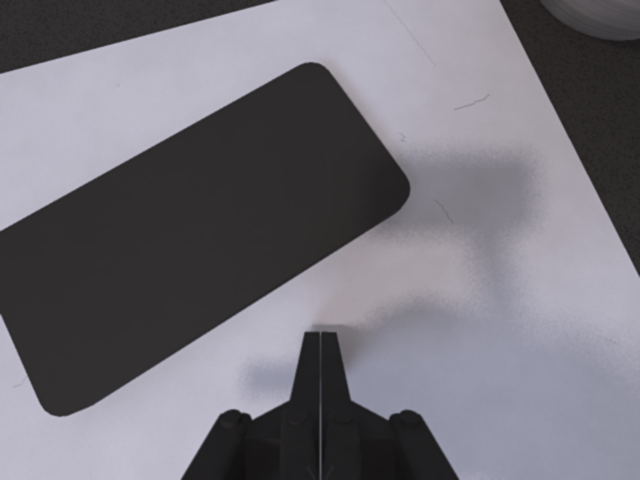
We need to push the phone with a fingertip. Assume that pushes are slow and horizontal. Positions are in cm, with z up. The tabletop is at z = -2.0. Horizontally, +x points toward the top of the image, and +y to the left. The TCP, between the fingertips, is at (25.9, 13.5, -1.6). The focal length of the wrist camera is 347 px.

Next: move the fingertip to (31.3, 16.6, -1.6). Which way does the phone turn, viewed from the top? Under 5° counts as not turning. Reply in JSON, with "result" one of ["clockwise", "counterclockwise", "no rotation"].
{"result": "counterclockwise"}

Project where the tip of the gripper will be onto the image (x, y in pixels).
(245, 217)
